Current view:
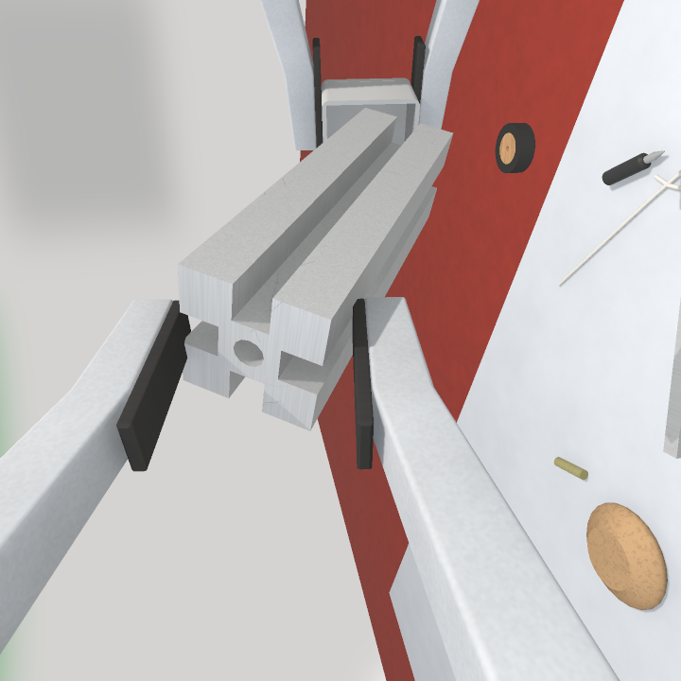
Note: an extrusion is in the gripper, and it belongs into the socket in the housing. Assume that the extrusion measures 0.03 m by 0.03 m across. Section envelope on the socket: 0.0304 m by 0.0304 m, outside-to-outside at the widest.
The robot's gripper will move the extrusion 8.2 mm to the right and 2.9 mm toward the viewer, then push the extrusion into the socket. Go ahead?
Not yet. That move goes the wrong way. Tilt the extrusion's tail end 21 degrees to the right and 9 degrees away from the viewer, pivoting on its leading end. Roll it 10 degrees anticlockwise, as seen from its tail end. Shift the extrusion 8.2 mm to the left and 2.9 mm toward the viewer. Then push it straight in.

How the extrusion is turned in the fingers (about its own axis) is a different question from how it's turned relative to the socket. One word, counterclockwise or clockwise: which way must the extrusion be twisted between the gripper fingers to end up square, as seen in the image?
counterclockwise
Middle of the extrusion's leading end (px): (398, 164)
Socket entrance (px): (369, 148)
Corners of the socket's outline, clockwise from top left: (326, 105), (415, 103), (409, 187), (328, 189)
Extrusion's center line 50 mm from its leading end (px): (349, 226)
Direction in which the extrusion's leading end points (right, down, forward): [0.35, -0.58, 0.74]
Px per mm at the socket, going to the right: 2.8
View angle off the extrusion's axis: 24 degrees
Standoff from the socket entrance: 12.7 mm
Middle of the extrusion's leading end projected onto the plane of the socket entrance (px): (394, 150)
